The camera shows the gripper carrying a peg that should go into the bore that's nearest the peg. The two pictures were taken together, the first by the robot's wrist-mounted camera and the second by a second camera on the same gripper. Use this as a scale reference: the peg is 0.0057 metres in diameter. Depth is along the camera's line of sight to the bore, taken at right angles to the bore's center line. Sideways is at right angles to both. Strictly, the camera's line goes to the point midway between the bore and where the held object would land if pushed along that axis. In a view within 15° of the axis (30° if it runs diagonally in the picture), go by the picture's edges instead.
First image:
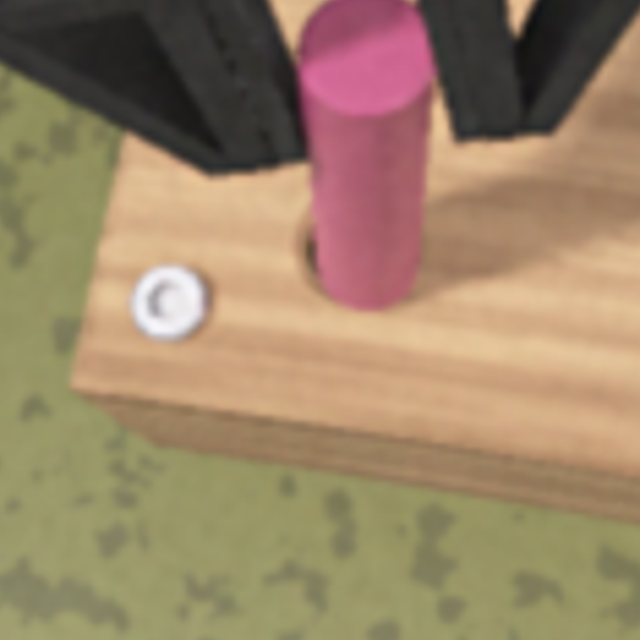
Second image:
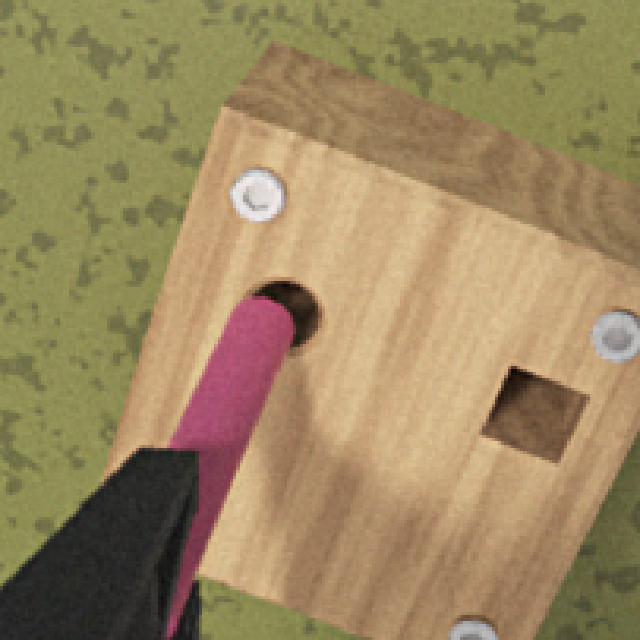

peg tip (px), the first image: (369, 265)
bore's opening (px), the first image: (358, 241)
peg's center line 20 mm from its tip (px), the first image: (368, 167)
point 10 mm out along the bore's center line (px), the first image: (329, 193)
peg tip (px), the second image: (262, 323)
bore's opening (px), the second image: (283, 317)
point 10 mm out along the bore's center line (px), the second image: (258, 369)
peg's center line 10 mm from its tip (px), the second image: (232, 390)
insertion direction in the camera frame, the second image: [0.08, -0.50, 0.86]
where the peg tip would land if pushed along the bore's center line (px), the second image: (263, 321)
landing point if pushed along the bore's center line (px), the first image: (370, 267)

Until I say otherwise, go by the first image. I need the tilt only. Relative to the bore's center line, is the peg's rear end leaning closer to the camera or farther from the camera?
closer

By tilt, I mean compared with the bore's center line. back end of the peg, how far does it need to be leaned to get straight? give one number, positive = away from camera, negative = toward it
+5°

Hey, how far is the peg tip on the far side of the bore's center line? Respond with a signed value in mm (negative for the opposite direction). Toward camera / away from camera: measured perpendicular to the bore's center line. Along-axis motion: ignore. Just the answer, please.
-2

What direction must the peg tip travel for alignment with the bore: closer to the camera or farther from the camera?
farther

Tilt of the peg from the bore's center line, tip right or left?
left
